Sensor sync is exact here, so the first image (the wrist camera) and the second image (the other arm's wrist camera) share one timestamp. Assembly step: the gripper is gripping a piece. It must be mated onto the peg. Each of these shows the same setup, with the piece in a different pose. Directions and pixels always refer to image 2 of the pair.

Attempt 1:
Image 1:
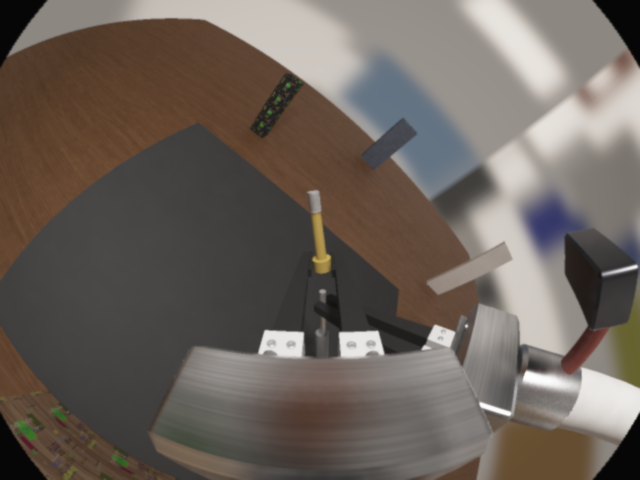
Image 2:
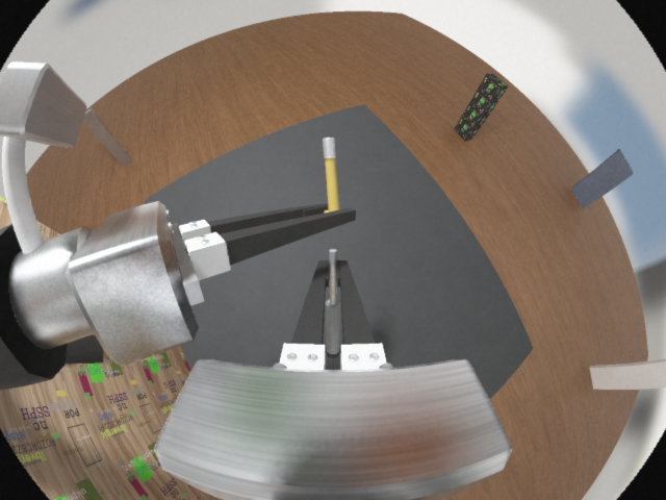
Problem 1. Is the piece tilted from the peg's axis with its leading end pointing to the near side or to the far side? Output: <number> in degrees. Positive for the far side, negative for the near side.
-5
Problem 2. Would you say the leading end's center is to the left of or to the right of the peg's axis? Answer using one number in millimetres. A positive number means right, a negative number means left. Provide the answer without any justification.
1.6
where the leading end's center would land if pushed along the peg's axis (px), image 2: [335, 249]
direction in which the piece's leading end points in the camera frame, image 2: [0.08, 0.95, 0.31]
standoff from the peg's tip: 19.8 mm

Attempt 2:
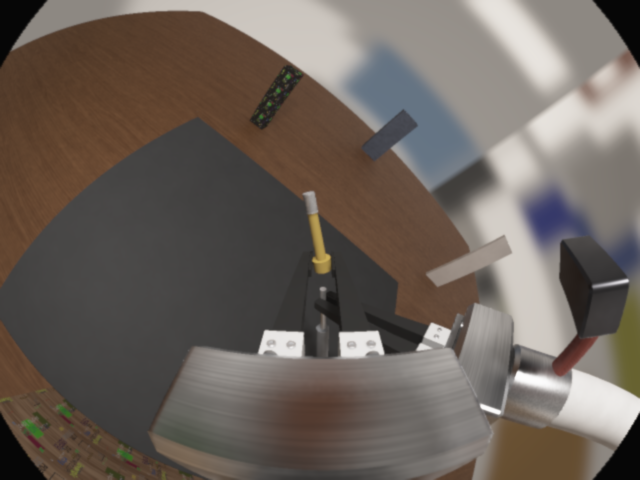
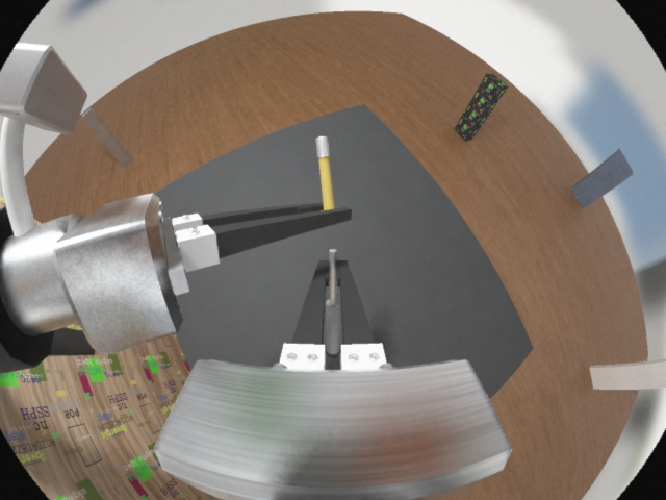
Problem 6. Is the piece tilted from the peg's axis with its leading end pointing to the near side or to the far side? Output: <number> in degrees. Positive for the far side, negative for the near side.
-8
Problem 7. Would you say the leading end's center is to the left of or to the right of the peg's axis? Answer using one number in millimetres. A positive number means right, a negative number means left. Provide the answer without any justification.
-1.5
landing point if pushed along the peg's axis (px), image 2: [330, 251]
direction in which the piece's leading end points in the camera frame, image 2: [0.10, 0.96, 0.26]
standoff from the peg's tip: 20.9 mm
